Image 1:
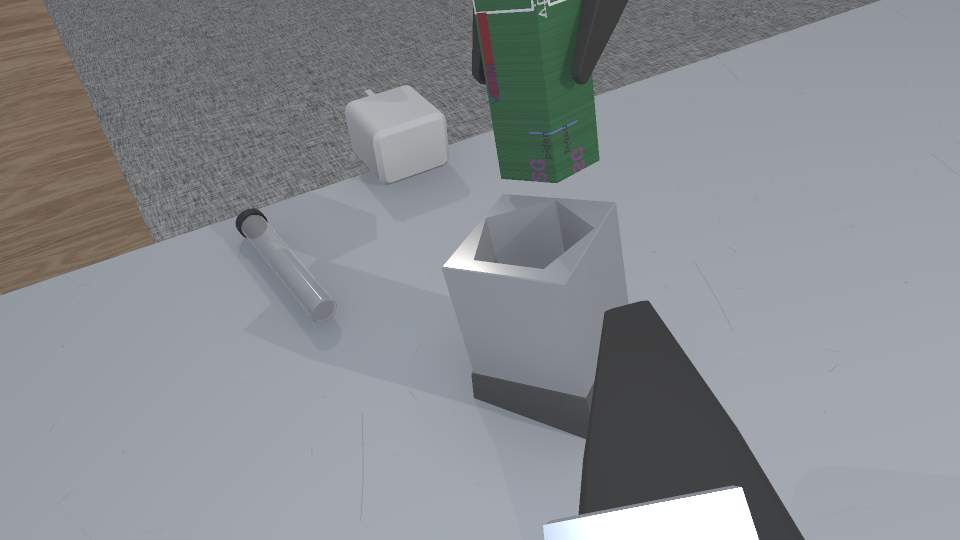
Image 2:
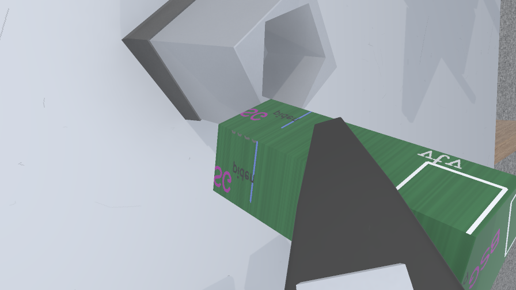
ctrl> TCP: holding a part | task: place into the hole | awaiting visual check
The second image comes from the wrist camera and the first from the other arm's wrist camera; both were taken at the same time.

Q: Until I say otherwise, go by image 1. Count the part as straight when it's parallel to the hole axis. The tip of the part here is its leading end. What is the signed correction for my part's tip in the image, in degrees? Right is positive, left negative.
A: 3°
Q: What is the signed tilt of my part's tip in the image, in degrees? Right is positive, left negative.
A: -3°
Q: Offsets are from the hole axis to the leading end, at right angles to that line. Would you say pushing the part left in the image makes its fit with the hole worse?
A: No
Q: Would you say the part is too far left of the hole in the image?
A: No
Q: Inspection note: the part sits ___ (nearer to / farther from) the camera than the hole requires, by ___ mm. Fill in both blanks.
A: Farther from, 40 mm
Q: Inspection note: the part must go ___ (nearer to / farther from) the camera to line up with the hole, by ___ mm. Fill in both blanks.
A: Nearer to, 40 mm
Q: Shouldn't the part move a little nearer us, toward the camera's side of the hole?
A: Yes
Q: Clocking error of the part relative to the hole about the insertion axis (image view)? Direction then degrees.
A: CW 2 deg
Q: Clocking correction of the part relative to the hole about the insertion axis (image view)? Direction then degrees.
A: CCW 2 deg
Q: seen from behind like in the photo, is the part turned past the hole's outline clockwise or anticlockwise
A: clockwise
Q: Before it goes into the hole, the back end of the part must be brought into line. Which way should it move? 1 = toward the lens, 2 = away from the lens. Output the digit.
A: 1
